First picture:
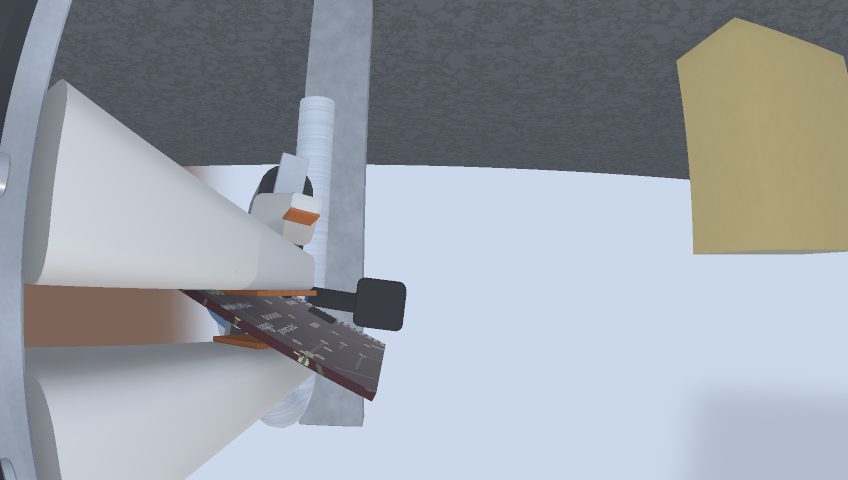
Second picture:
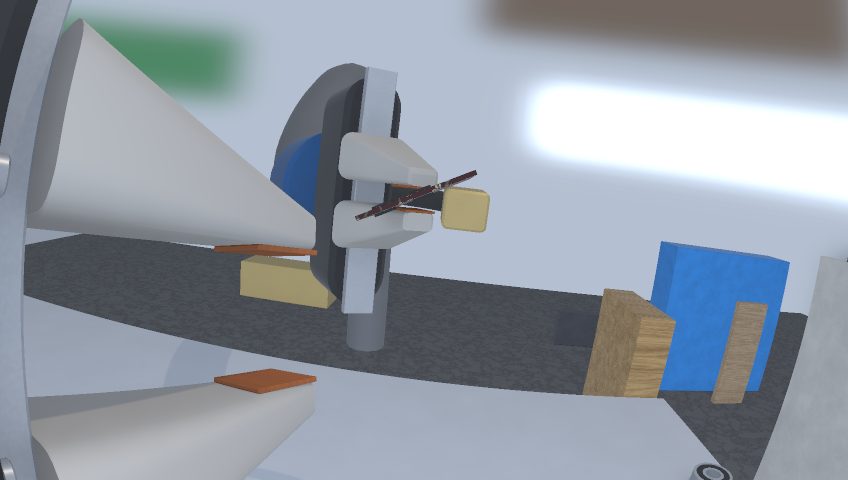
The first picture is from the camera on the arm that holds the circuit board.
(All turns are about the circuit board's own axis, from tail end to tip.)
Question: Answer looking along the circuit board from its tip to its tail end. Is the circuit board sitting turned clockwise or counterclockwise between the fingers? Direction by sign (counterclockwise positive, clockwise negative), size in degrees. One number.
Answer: 27
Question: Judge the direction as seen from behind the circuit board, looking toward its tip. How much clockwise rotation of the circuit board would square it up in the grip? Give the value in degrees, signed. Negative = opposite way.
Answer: -27
